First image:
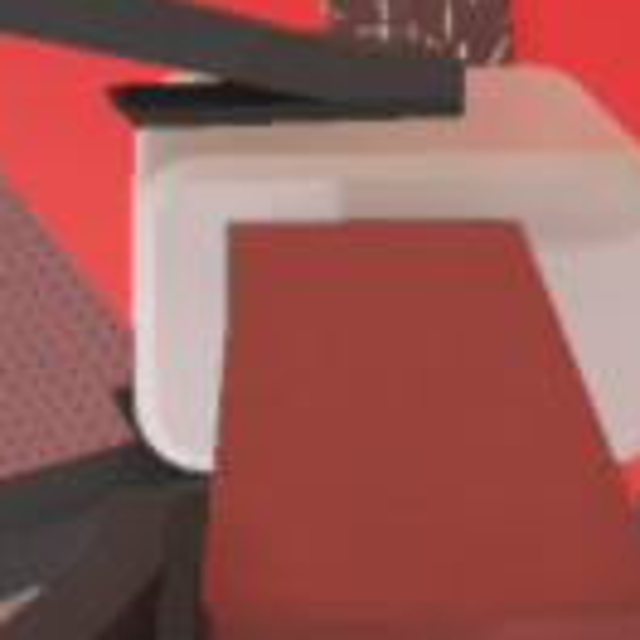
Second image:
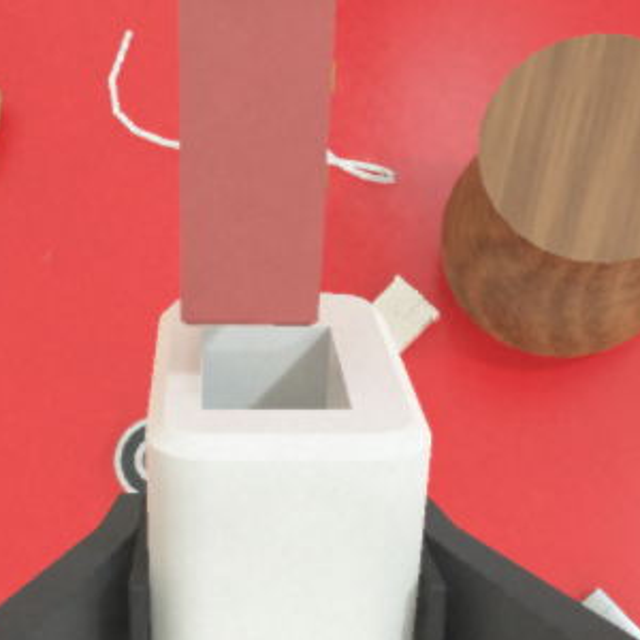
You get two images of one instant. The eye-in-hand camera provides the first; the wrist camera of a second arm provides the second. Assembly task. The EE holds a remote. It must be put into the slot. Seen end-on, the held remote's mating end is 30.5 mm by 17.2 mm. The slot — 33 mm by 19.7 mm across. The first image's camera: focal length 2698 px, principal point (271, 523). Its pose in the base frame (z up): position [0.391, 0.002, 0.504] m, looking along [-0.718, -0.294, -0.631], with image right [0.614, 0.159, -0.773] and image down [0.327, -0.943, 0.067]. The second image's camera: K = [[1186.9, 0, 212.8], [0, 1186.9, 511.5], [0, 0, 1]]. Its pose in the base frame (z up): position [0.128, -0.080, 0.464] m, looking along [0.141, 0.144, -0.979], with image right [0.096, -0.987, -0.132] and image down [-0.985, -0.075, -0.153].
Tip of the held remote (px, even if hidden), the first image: (376, 297)
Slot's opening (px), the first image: (372, 305)
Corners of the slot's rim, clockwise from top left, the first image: (224, 220), (521, 217), (516, 388), (226, 392)
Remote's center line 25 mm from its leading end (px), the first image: (384, 355)
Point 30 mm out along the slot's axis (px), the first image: (395, 372)
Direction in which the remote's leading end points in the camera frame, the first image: [0.01, -0.31, 0.95]
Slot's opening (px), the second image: (270, 364)
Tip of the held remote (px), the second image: (246, 286)
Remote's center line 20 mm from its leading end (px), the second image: (249, 136)
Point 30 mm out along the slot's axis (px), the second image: (275, 144)
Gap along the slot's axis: 11.3 mm
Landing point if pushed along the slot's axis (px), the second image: (245, 365)
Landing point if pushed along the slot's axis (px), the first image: (368, 274)

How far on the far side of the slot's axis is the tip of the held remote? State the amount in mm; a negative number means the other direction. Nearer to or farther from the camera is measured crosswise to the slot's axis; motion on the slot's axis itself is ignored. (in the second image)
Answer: -0.6

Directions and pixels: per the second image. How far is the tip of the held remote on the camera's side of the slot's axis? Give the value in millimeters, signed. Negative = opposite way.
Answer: +0.6

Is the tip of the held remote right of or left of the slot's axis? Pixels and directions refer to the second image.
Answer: Left

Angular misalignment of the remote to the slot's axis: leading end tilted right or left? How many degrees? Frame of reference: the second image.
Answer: 1° left

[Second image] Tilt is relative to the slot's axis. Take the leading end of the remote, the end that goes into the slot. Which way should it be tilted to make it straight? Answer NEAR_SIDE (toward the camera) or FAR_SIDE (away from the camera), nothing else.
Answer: NEAR_SIDE

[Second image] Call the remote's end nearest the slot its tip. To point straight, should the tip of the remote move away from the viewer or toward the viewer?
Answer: toward

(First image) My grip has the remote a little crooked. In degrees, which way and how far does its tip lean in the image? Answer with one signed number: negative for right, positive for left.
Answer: -3°

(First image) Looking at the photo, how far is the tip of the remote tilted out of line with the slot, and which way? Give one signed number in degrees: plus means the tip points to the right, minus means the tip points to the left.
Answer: 3°
